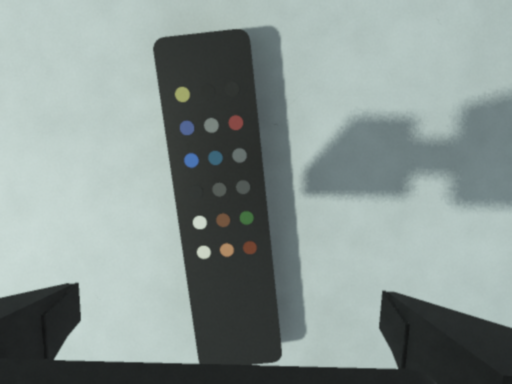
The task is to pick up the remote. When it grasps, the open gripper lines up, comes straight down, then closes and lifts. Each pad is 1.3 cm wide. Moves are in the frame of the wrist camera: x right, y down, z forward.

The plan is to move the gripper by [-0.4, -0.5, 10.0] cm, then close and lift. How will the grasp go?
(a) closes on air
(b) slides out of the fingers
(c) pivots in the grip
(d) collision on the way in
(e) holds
e
